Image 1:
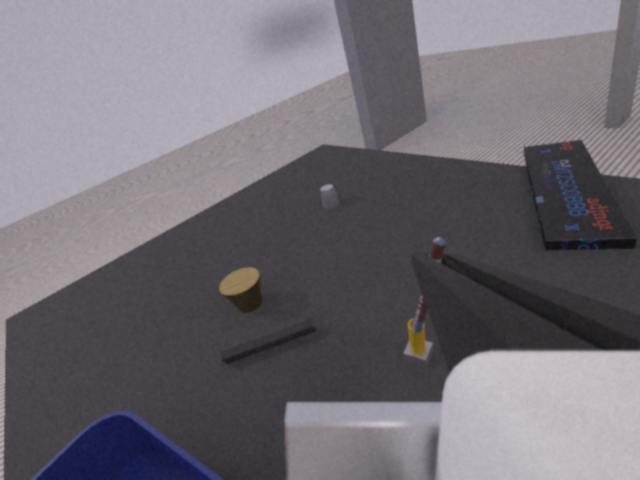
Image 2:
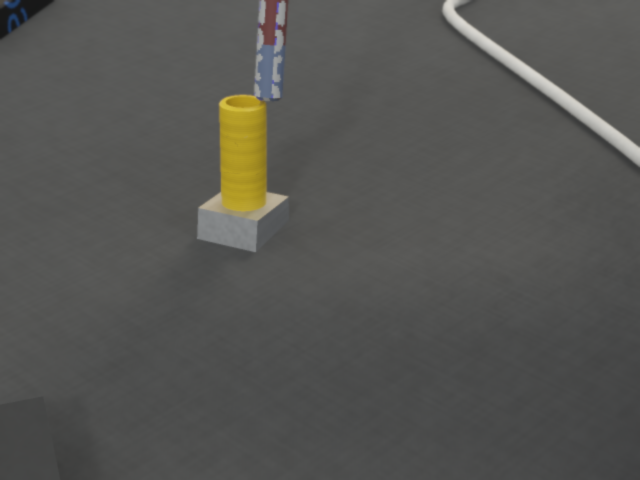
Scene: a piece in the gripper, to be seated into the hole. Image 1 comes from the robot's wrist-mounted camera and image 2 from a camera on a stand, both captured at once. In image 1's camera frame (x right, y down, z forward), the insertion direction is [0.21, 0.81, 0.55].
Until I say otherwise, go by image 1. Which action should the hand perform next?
Swing the piece's tail end 12 degrees left and 3 degrees farther from the camera, pivoting on its tip. Shift the piece 5.2 mm farther from the camera. Then slide it straight in.
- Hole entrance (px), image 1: (415, 323)
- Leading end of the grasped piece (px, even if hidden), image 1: (416, 329)
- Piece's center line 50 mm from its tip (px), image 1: (432, 267)
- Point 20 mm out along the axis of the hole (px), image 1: (413, 300)
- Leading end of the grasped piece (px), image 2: (268, 99)
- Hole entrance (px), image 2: (242, 102)
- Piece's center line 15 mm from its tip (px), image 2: (272, 25)
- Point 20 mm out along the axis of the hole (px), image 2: (241, 6)
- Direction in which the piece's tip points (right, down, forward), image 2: [-0.07, 0.97, 0.23]
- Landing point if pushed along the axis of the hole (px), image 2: (268, 102)
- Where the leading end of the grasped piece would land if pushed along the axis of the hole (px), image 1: (416, 330)

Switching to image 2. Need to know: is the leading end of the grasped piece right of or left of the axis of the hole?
Right

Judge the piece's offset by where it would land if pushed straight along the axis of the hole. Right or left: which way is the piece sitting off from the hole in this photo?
right
